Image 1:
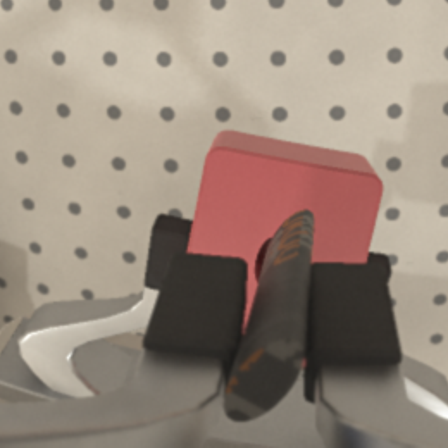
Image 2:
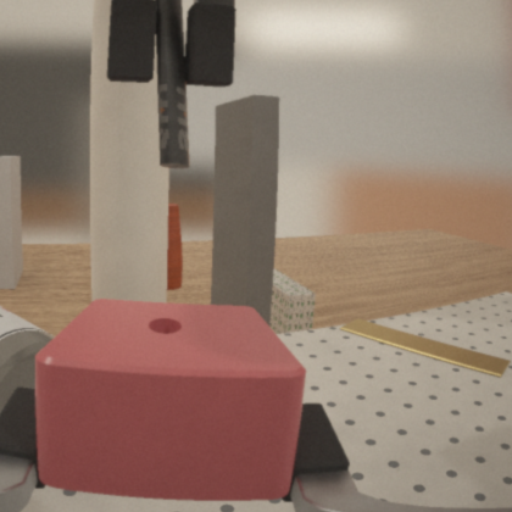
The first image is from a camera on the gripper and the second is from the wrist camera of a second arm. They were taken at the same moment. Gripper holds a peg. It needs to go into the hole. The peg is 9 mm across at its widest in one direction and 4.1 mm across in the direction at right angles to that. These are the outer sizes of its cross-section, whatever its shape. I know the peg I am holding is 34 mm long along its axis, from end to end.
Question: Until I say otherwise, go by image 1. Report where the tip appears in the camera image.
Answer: (290, 239)
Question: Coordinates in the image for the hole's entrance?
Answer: (269, 263)
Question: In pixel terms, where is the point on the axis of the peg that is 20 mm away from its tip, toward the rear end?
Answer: (277, 305)
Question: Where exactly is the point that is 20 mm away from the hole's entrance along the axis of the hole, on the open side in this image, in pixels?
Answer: (269, 316)
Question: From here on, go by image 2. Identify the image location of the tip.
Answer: (175, 166)
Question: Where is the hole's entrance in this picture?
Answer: (165, 325)
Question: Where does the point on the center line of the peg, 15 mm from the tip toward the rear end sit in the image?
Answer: (172, 81)
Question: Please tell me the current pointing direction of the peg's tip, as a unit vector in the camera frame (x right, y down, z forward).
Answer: [0.04, 1.00, -0.05]
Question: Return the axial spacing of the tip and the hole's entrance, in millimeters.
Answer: 24.0
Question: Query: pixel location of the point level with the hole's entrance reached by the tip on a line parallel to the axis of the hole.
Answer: (167, 307)
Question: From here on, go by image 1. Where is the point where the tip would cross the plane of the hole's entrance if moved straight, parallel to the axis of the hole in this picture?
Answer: (286, 189)
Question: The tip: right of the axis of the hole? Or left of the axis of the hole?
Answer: Right
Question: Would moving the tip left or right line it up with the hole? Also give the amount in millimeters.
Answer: 3.0 mm left
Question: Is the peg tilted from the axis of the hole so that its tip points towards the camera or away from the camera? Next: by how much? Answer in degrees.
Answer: 1° away
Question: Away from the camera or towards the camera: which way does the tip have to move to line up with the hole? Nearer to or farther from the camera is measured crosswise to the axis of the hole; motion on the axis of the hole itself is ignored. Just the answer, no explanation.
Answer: Away
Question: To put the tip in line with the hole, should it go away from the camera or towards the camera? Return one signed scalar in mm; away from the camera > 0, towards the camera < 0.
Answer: +12.8
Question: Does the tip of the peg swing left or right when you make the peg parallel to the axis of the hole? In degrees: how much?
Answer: 5° left
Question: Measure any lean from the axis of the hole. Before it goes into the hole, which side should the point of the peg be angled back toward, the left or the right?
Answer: It should be angled back toward the left.
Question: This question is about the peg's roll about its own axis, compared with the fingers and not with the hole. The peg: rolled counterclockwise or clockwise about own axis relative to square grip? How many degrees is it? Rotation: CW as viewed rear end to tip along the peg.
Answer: 29° clockwise
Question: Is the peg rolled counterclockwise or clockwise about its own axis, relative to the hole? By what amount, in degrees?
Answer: 21° clockwise
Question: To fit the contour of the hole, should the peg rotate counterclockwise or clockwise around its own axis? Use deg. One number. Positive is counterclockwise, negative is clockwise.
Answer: +21
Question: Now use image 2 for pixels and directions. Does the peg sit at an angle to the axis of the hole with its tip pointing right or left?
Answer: Right
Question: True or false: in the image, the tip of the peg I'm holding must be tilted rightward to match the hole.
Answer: False
